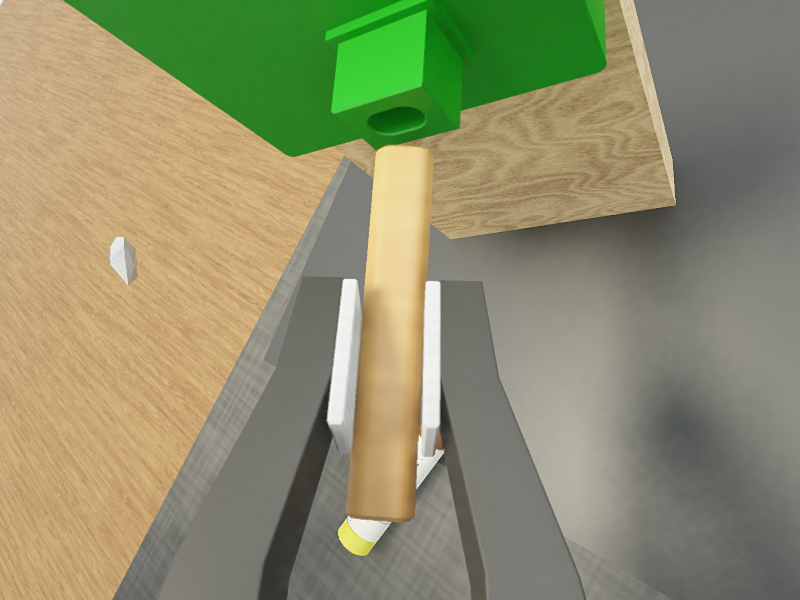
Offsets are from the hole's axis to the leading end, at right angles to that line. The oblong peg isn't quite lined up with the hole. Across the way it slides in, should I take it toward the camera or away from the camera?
toward
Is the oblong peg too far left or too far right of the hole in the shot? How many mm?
Right, 2 mm
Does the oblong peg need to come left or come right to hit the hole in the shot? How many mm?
Left, 2 mm
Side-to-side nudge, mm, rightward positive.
-2 mm
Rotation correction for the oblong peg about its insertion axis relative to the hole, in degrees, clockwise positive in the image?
-30
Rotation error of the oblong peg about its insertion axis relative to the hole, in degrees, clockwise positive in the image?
+30
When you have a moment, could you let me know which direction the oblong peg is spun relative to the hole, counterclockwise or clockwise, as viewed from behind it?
Clockwise
